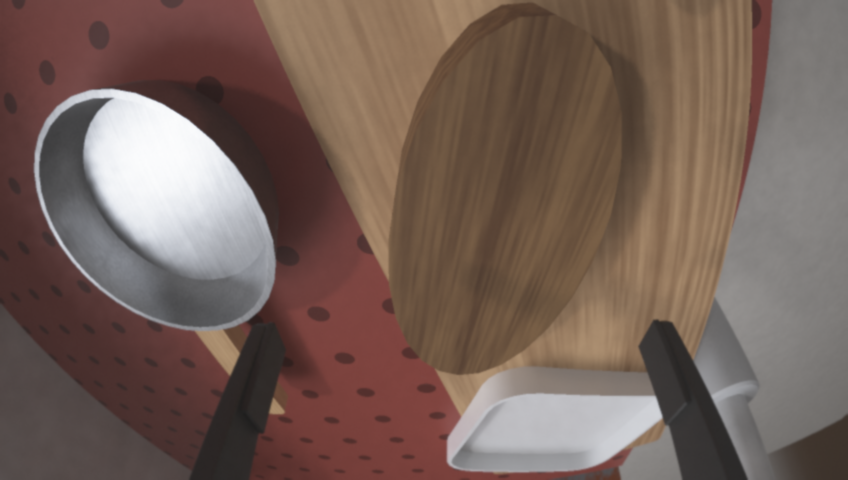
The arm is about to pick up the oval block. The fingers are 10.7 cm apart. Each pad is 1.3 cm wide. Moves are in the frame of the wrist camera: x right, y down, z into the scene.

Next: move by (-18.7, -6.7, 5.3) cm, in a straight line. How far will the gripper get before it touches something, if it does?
About 15.0 cm

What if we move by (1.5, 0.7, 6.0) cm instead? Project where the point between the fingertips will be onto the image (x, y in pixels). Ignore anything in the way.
(489, 322)

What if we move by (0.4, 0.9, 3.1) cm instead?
(470, 343)

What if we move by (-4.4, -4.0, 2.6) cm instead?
(330, 203)

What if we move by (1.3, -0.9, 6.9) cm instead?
(481, 282)
